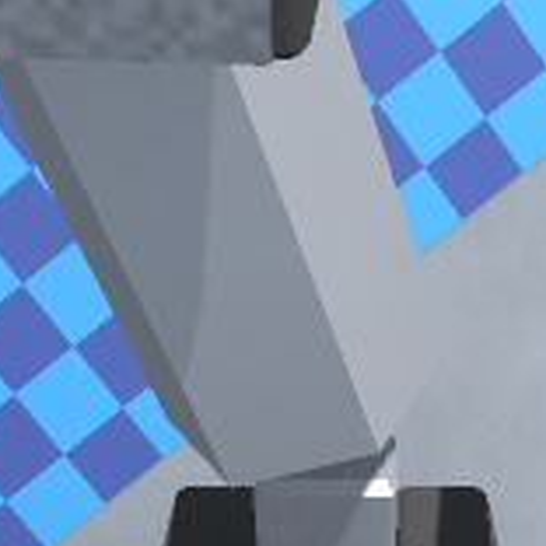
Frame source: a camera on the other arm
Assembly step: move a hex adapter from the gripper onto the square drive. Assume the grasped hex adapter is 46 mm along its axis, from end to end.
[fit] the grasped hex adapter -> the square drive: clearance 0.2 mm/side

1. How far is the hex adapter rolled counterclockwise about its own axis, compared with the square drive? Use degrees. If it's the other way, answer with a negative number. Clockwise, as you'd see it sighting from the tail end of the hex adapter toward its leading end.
+1
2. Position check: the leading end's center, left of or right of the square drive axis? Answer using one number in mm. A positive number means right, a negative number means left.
-1.2
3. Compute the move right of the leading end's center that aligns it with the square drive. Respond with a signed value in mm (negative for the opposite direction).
+1.2
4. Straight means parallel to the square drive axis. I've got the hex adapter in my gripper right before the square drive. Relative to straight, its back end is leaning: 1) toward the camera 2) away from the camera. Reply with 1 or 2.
1
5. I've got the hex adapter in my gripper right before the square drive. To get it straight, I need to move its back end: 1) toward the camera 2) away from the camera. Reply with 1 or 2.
2
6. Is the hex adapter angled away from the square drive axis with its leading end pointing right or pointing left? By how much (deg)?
17° right
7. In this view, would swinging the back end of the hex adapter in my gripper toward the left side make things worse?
Yes
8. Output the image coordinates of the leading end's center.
(306, 387)
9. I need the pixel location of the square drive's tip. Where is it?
(326, 442)
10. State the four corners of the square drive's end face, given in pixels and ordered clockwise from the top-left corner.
(269, 406), (385, 406), (386, 480), (263, 480)
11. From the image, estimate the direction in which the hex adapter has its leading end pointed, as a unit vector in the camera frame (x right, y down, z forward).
[0.28, 0.62, 0.73]
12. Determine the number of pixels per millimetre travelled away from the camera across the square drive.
9.2
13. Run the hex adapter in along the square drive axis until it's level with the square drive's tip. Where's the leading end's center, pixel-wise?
(308, 449)
